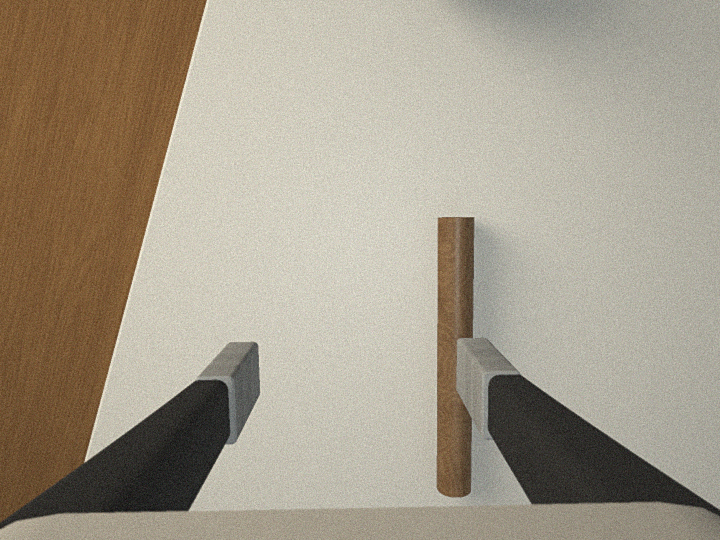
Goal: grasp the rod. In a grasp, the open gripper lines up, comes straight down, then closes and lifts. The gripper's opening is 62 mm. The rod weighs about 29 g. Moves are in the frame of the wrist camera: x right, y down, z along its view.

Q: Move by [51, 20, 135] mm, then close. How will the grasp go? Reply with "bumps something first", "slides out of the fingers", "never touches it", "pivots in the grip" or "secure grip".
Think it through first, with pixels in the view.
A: Open fingertips: [394, 359] and [503, 357]
Their height above the table: 9 mm
Way in: clear.
The fingers overlap it by 11 mm from their tips.
Width at the pads: 19 mm
Once gripped, the pads press on it head-on.
Weight: about 29 g
Center of mass: [454, 357], 1 mm horizontally from the middle of where it's gripped
The pads can hold that.
Answer: secure grip
